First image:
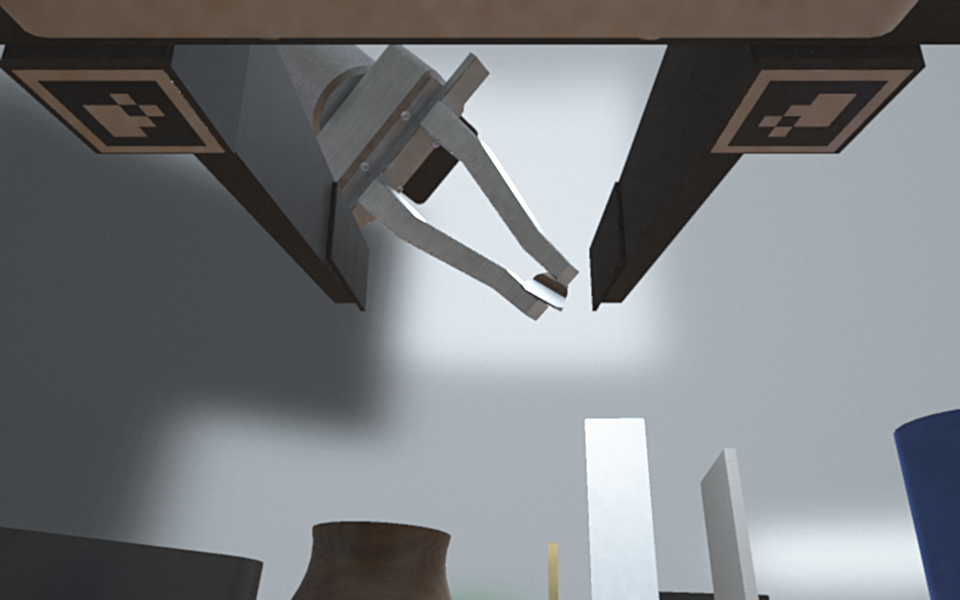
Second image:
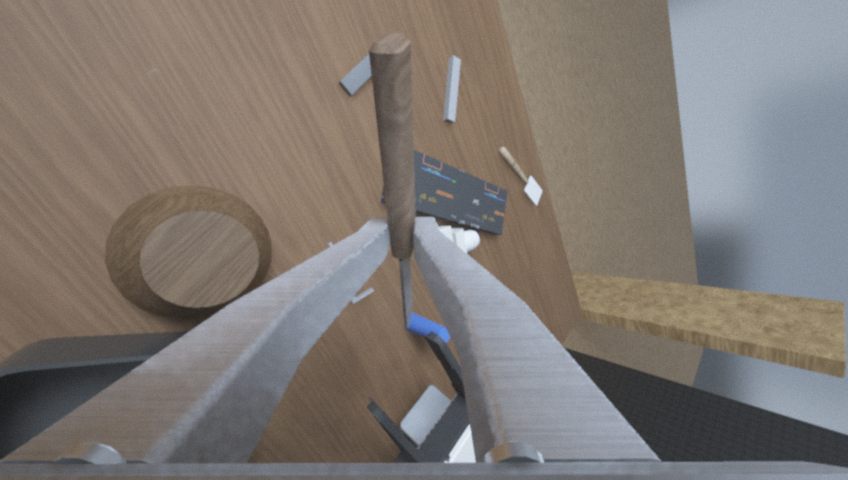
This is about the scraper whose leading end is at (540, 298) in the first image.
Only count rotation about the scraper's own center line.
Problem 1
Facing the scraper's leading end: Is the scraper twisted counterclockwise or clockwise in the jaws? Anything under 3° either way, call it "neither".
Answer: Counterclockwise

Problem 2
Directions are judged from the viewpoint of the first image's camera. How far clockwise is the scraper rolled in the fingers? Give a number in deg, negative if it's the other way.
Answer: -11
